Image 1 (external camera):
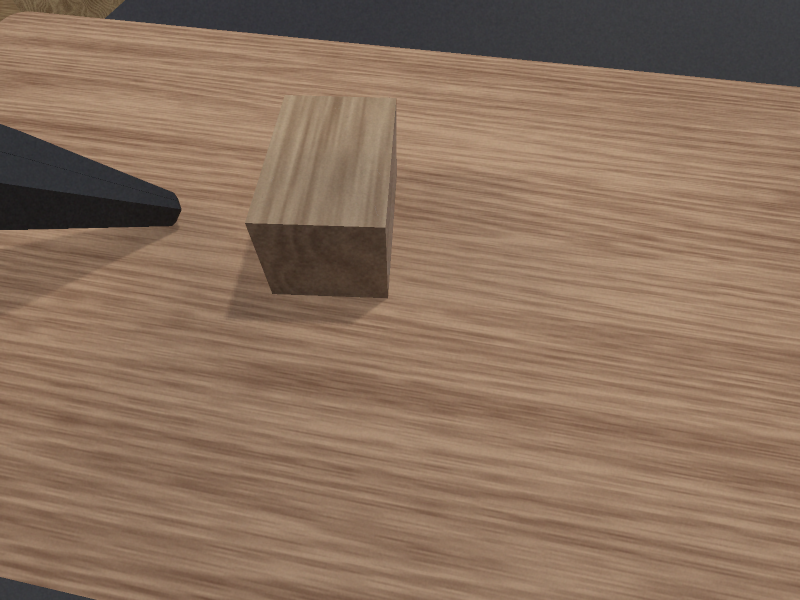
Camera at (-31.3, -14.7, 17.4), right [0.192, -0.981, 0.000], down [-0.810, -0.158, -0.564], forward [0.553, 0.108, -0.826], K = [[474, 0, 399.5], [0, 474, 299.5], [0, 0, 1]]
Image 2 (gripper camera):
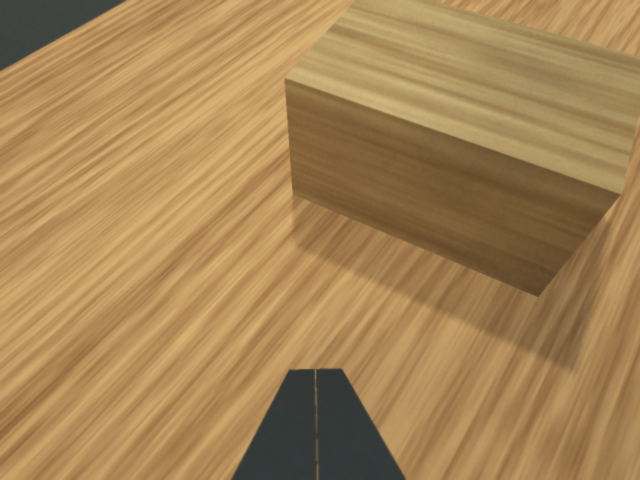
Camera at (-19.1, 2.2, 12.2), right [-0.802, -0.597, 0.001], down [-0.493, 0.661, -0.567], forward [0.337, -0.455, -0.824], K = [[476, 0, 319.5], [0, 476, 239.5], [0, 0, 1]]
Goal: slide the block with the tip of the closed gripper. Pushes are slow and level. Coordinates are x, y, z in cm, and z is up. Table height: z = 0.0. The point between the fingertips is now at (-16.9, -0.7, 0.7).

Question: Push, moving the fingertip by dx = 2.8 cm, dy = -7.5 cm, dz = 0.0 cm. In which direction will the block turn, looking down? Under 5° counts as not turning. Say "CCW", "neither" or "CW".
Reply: CW
